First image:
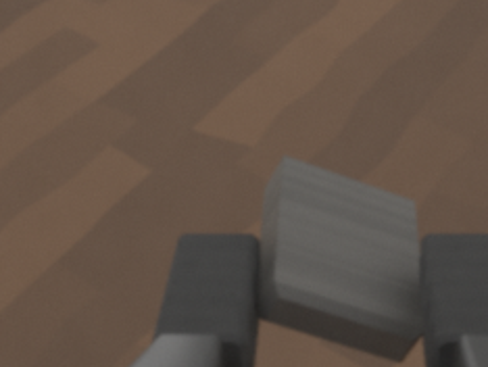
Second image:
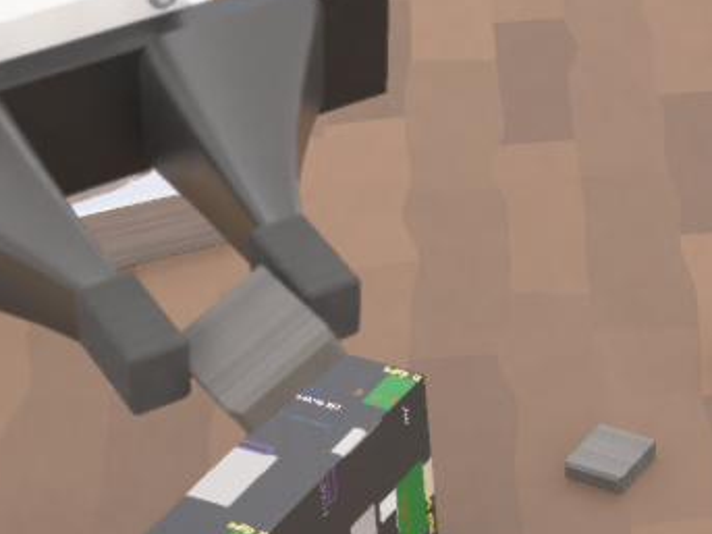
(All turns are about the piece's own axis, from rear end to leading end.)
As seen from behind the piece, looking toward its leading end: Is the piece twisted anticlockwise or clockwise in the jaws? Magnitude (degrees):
25° clockwise
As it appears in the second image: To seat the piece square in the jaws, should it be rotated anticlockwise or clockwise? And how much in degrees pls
25° clockwise
